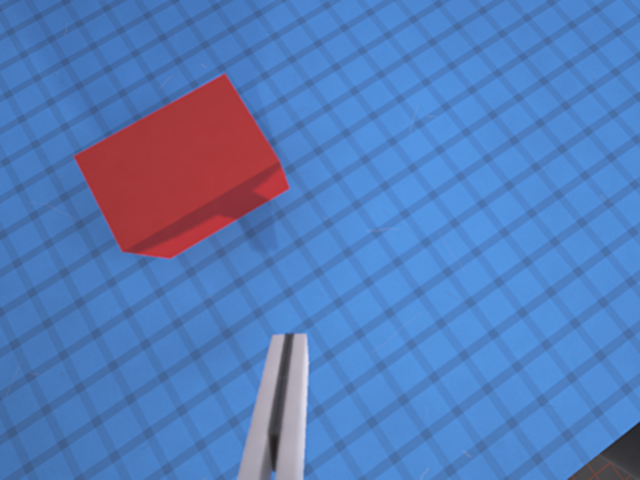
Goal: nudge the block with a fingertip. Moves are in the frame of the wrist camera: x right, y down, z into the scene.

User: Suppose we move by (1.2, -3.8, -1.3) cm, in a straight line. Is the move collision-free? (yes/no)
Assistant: yes

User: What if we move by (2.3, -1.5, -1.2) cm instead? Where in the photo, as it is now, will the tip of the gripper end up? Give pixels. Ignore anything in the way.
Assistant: (380, 305)

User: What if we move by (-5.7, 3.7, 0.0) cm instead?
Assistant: (90, 476)
